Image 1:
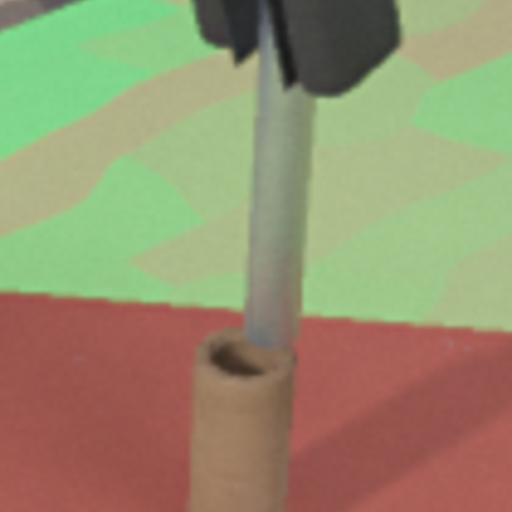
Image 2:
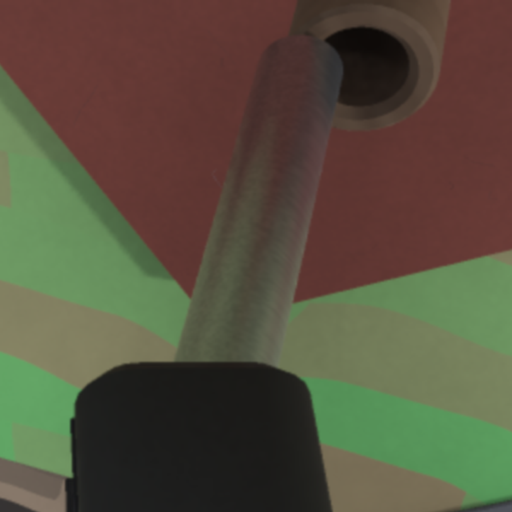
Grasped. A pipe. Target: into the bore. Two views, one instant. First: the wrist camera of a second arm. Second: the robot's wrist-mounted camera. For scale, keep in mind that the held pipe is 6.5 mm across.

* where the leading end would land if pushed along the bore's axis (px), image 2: x=301, y=64
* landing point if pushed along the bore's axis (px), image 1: x=270, y=338
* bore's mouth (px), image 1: x=245, y=353
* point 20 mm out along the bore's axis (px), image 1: x=253, y=206
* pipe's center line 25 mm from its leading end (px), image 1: x=283, y=146
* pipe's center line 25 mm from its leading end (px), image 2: x=238, y=312
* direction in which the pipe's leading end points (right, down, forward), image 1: [0.00, 0.81, 0.59]
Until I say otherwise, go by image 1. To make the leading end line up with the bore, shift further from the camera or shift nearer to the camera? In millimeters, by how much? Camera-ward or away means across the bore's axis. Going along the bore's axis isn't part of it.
nearer, 3 mm
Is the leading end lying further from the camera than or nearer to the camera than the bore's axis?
further
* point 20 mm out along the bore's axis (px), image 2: x=318, y=262
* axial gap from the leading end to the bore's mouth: 1 mm
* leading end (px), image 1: x=271, y=332
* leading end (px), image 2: x=299, y=70
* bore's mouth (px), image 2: x=357, y=74
